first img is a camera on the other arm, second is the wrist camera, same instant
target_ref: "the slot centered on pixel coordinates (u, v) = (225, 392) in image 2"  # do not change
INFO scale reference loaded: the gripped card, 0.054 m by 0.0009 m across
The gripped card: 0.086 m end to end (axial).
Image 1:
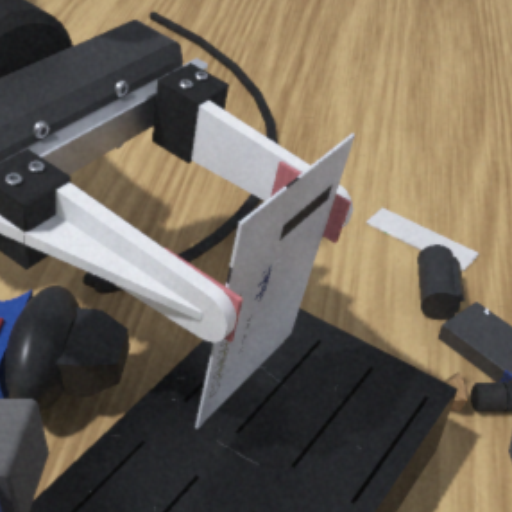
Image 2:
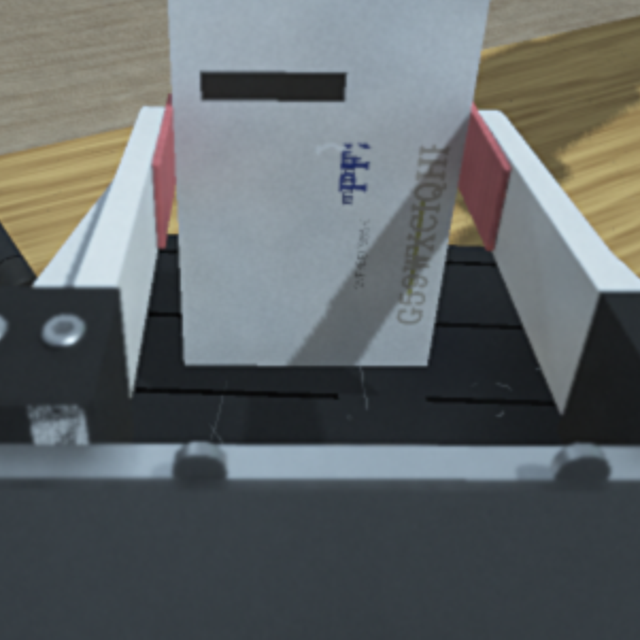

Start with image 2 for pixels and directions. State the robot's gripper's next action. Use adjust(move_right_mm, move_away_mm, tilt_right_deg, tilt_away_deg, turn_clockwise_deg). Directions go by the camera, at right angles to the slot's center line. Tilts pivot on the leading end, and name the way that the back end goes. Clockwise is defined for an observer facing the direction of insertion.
adjust(-17.8, 2.1, 3, -8, 0)
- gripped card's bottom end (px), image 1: (246, 378)
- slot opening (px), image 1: (280, 383)
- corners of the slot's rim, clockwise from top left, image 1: (317, 340), (320, 342), (239, 432), (236, 430)
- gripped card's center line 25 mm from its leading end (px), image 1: (259, 329)
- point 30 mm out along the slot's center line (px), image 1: (286, 326)
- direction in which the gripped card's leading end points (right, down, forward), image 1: [-0.18, 0.67, 0.72]
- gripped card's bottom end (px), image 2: (305, 364)
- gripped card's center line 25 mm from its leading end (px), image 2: (311, 276)
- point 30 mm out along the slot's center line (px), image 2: (229, 310)
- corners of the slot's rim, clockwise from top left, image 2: (115, 386), (334, 393), (335, 399), (114, 392)
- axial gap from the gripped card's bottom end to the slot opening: 17 mm
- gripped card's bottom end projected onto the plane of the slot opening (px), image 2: (299, 409)
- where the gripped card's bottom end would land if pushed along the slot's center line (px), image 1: (244, 409)
